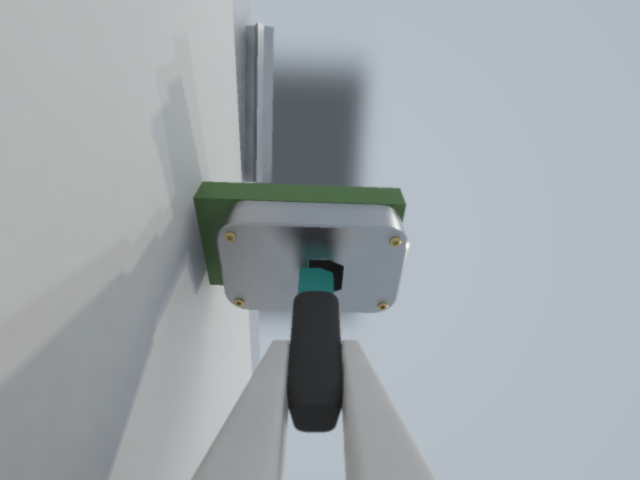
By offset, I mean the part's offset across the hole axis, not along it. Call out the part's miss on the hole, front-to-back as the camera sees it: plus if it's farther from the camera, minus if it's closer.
+3.1 mm
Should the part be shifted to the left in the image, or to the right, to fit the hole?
It should be shifted to the right.
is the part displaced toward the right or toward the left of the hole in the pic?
toward the left
